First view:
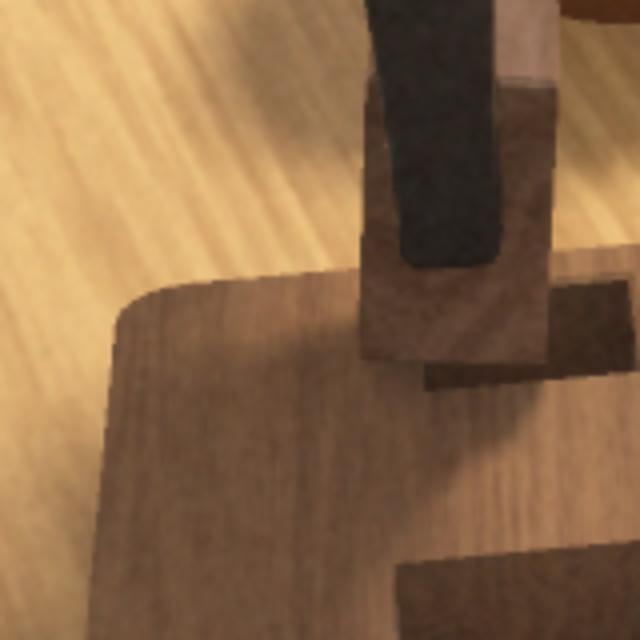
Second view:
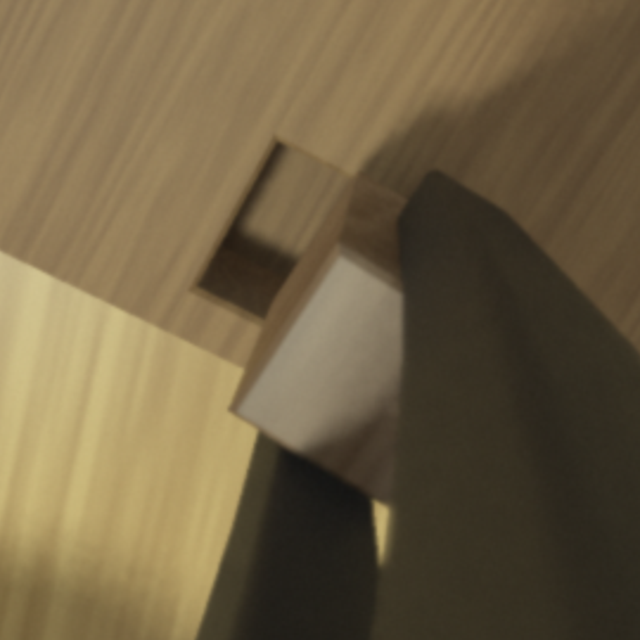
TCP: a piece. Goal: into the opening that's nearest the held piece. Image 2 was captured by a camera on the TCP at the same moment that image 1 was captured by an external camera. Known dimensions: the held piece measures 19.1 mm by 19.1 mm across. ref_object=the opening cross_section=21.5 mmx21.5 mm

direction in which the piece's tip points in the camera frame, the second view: [0.04, -0.20, 0.98]
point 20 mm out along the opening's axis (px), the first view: x=519, y=157
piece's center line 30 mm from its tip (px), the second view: x=372, y=373
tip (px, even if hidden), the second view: x=383, y=276
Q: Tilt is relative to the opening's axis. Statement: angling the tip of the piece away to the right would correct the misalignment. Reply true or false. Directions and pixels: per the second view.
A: false
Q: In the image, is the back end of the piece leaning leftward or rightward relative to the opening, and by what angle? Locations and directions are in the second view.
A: Leftward, 4°
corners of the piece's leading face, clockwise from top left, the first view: x=373, y=275, x=540, y=280, x=538, y=365, x=364, y=360
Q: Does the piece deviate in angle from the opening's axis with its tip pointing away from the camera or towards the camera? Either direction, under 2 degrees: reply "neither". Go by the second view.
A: away
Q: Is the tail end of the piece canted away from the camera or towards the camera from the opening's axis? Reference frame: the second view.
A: towards
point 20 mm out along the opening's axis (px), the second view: x=307, y=326
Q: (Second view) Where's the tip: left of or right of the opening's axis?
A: right
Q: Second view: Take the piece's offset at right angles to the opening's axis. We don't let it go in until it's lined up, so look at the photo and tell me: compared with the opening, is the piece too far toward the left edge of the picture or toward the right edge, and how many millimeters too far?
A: Toward the right edge, 8.5 mm
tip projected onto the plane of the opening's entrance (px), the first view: x=456, y=350
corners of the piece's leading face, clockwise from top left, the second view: x=360, y=176, x=485, y=255, x=405, y=371, x=282, y=295
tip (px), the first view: x=454, y=319
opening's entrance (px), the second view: x=313, y=256
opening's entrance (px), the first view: x=531, y=329
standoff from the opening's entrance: 3.6 mm
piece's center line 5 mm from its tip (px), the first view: x=455, y=277
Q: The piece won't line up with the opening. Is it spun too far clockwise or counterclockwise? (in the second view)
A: It's spun 3° too far clockwise.
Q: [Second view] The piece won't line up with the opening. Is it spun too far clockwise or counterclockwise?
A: It's spun 3° too far clockwise.
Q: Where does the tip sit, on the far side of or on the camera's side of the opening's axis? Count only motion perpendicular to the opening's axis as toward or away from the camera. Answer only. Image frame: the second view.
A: far side
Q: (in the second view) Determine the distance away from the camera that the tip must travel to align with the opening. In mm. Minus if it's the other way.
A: -1.1
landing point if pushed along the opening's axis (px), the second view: x=382, y=264
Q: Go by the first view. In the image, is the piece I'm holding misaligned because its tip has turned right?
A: No
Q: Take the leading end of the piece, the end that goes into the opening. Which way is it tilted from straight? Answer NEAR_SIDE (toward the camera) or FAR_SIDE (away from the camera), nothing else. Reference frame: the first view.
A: FAR_SIDE
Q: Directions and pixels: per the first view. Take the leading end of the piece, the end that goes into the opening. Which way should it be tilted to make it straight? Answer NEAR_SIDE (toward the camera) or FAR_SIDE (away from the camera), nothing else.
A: NEAR_SIDE
